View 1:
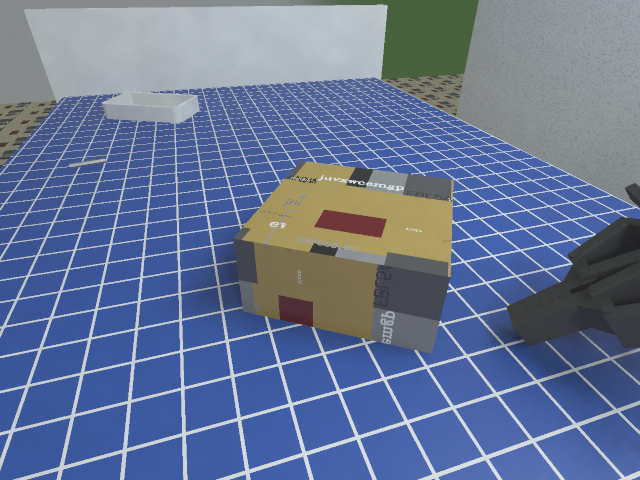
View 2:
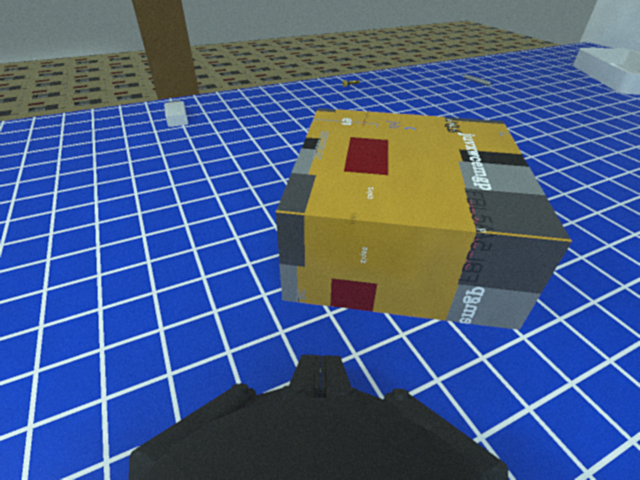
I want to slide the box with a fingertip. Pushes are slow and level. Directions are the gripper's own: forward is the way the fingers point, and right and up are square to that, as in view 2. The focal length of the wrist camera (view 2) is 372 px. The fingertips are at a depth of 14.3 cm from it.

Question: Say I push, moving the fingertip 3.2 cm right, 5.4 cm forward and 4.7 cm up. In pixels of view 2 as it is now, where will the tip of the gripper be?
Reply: [384, 255]

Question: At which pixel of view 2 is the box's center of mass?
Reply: [403, 202]

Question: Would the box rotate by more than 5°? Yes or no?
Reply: No
